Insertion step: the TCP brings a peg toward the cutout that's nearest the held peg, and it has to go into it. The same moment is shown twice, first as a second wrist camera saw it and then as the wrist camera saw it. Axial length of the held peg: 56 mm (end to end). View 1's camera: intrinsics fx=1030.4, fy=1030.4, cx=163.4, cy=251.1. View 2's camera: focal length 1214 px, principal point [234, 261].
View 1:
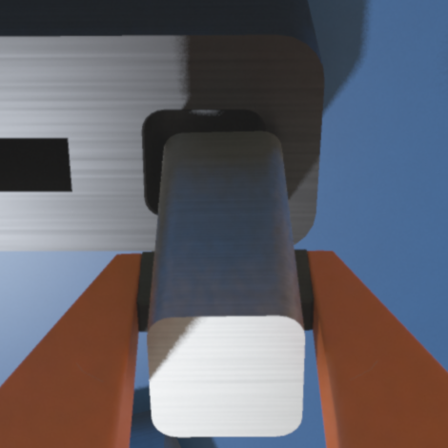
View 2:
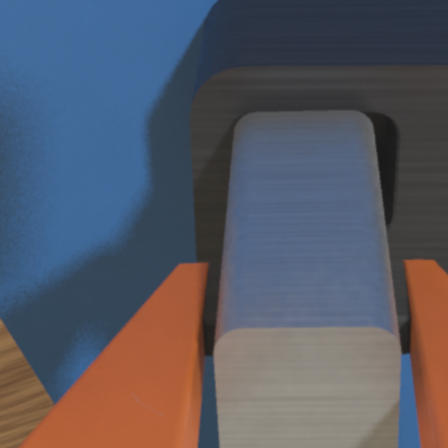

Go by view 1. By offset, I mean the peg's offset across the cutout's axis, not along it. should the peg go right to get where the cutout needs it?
no
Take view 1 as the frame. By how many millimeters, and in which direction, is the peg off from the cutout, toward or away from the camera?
2 mm away from the camera
